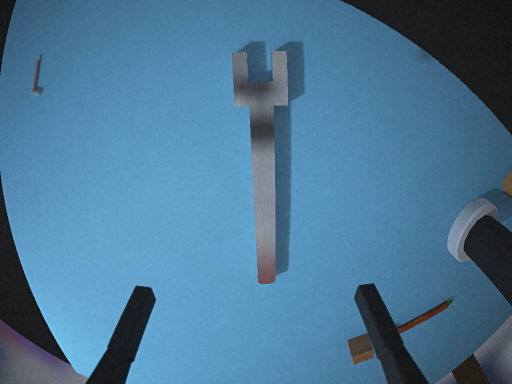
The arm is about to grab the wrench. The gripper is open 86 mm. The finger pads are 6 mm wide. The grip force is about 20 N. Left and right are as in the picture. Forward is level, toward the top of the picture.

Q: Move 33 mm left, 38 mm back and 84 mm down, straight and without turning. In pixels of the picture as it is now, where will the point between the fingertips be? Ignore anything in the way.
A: [212, 248]

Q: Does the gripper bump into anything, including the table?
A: No.
